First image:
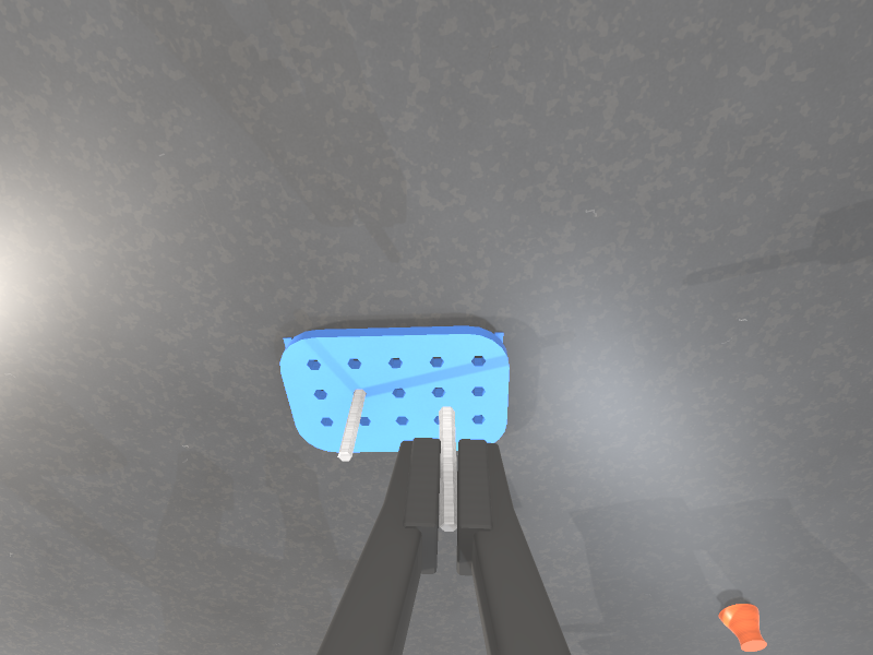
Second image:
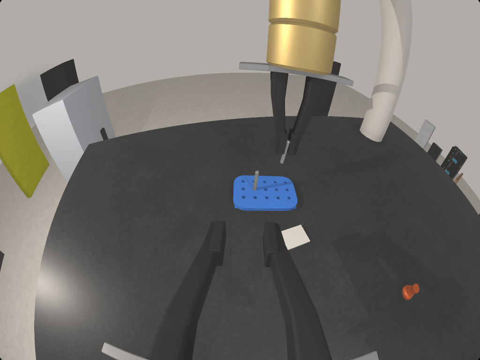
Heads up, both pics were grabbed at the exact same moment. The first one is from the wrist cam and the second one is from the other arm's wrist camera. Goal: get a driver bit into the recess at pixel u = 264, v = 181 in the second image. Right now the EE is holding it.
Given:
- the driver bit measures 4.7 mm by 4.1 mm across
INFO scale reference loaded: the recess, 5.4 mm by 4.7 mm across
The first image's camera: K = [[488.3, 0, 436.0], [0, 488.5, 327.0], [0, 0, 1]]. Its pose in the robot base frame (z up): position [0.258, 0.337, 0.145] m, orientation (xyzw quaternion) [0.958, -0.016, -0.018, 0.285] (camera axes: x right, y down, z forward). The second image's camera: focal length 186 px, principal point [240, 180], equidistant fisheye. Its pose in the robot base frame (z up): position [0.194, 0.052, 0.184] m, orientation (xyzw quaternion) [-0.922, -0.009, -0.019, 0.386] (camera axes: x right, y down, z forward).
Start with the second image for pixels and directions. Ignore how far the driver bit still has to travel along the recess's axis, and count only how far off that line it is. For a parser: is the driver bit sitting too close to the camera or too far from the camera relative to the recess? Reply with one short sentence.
It is too far from the camera.
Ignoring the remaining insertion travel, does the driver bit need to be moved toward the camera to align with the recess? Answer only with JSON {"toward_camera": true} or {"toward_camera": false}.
{"toward_camera": true}
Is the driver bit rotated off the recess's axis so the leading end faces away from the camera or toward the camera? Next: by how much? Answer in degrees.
6 deg away
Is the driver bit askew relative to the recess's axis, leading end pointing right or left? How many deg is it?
3 deg left
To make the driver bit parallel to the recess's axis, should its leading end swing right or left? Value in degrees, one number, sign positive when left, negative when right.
-3
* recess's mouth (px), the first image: [395, 363]
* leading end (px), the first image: [446, 410]
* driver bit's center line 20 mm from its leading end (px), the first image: [447, 468]
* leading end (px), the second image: [281, 162]
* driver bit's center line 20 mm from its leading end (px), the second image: [285, 151]
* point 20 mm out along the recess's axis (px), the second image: [266, 170]
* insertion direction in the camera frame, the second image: [-0.04, 0.71, 0.70]
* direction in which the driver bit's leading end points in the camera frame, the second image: [-0.06, 0.62, 0.78]
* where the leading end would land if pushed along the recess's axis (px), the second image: [277, 179]
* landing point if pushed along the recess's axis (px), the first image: [447, 349]
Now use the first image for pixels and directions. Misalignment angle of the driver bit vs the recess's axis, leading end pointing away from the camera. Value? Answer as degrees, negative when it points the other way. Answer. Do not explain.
-7
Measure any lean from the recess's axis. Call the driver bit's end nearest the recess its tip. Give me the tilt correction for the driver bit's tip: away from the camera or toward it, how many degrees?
Away from the camera, 7°
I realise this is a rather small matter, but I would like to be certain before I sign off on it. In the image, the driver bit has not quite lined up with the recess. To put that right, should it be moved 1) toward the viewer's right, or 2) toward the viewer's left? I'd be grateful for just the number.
2
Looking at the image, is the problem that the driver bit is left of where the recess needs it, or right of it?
It's right of it.
